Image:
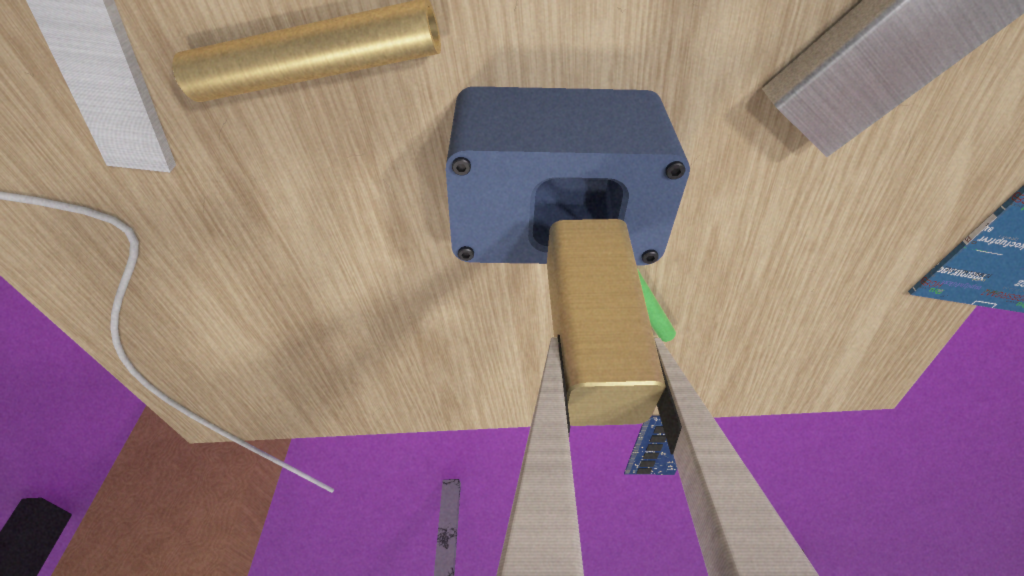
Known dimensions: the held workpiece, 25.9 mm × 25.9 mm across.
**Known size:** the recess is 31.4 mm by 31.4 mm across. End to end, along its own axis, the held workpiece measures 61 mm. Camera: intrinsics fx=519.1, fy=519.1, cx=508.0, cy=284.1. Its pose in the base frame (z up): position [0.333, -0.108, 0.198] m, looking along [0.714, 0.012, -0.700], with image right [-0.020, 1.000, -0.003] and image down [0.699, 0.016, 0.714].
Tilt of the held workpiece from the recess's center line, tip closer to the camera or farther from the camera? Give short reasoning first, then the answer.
Tip at [584, 245]
50 mm back along its center line: [605, 371]
If it were straight, that would be at [602, 362]
The difference has a component of 10.3 px farther from the camera
At about 2.03 px/mm, that's 10.3 / 2.03 = 5.1 mm
Its back end leans asin(5.1 / 50) = 6° that way, so its tip points closer to the camera
Final answer: closer
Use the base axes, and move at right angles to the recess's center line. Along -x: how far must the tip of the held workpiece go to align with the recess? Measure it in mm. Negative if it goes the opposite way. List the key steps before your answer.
Move right ≈ -1.5 mm, along [-0.23, 0.97, 0.00]
Move farther from the camera ≈ -1.2 mm, along [0.97, 0.23, 0.00]
x: -1.5 × -0.23 + -1.2 × 0.97 = -0.8 mm
Final answer: 0.8
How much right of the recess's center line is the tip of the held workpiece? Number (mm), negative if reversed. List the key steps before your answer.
Tip at [584, 245], recess at [576, 218]
Gap along the axis ≈ 14.0 mm
Pushed straight in, it lands at [581, 219]
Its miss has a component of 4.0 px right
Scale that way ≈ 2.75 px/mm
Offset = 4.0 / 2.75 = 1.5 mm
Final answer: 1.5
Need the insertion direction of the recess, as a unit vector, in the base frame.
[0.00, 0.00, -1.00]
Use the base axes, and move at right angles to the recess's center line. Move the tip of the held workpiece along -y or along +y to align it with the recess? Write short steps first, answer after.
Move right ≈ -1.5 mm, along [-0.23, 0.97, 0.00]
Move farther from the camera ≈ -1.2 mm, along [0.97, 0.23, 0.00]
y: -1.5 × 0.97 + -1.2 × 0.23 = -1.7 mm
Final answer: -y
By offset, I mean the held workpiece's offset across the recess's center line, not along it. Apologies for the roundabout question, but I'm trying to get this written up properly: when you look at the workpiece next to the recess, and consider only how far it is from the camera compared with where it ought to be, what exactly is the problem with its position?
It's too far from the camera
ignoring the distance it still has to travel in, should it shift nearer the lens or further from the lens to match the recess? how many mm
nearer the lens, 1.2 mm
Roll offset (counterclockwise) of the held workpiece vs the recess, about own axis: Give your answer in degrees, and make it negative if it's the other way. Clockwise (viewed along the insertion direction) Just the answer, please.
1
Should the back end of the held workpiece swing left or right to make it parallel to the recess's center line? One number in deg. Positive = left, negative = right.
1
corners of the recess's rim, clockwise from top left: [536, 181], [627, 182], [612, 250], [531, 249]
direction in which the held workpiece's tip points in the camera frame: [-0.03, -0.78, 0.63]
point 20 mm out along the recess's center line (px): [582, 254]
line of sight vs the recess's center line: 39°
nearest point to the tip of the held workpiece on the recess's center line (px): [580, 243]
